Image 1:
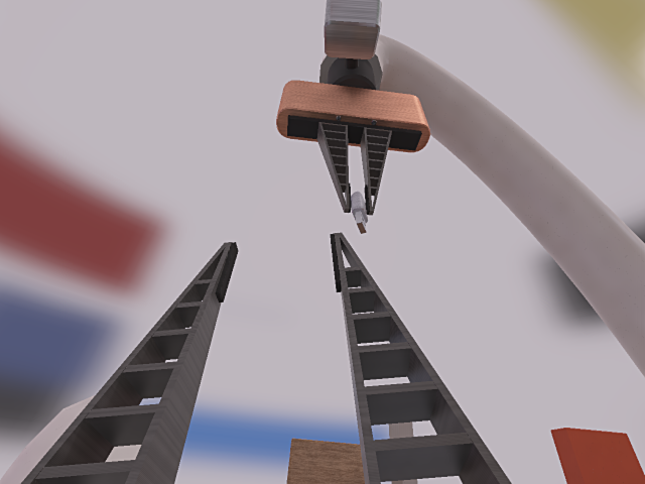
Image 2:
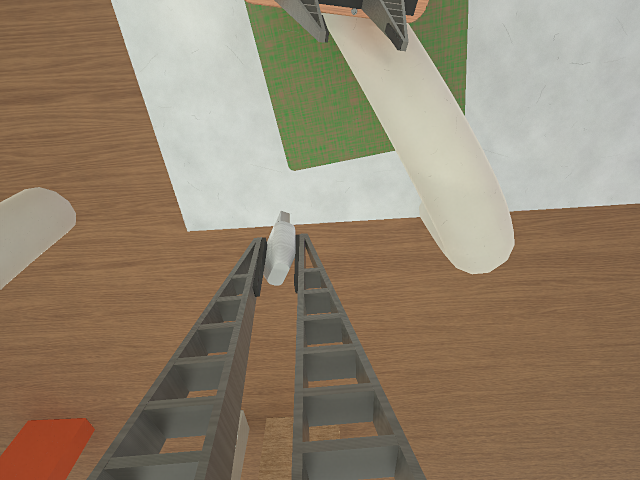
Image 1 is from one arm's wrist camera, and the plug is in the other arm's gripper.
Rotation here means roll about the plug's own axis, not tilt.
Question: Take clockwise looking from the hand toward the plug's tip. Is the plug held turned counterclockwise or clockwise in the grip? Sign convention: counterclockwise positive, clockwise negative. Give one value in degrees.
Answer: -28.0

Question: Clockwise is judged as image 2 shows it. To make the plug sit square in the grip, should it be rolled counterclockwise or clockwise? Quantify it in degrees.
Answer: 28.0 deg counterclockwise

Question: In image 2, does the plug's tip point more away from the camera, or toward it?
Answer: Away

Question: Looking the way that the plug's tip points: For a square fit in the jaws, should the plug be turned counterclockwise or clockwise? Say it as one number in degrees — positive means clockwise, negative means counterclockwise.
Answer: -28.0
